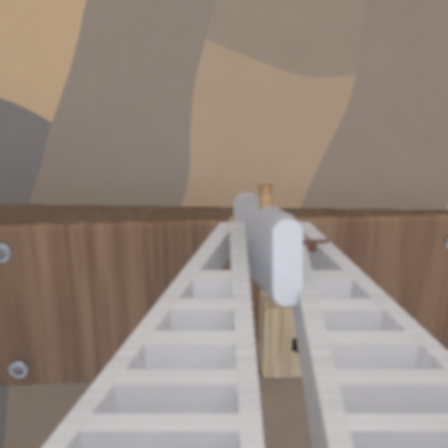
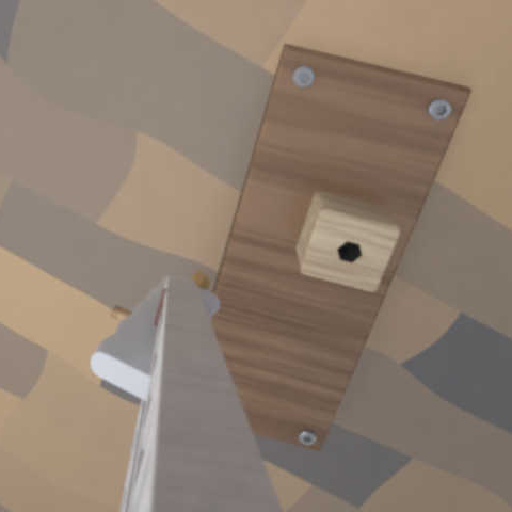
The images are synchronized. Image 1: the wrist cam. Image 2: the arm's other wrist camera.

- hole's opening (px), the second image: (349, 252)
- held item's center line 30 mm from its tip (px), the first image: (278, 255)
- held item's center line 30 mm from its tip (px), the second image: (141, 356)
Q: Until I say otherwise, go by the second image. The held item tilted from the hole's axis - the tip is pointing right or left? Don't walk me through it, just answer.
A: right
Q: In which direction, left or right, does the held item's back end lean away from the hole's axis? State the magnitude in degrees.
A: left, 12°
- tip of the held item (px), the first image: (239, 223)
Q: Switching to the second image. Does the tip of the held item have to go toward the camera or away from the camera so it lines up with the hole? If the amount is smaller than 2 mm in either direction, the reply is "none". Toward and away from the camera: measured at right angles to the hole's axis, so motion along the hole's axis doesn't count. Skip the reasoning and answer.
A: toward
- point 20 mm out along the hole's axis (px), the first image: (321, 404)
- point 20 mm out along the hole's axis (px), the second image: (373, 311)
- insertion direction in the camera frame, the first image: [-0.05, -0.45, 0.89]
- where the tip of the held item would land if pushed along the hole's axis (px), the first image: (238, 216)
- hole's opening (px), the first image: (303, 344)
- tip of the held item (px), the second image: (200, 280)
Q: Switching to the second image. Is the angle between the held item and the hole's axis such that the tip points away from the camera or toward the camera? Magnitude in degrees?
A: away, 11°
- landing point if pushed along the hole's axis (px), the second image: (201, 272)
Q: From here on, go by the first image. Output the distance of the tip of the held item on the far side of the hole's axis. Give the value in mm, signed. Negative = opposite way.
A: -32.5
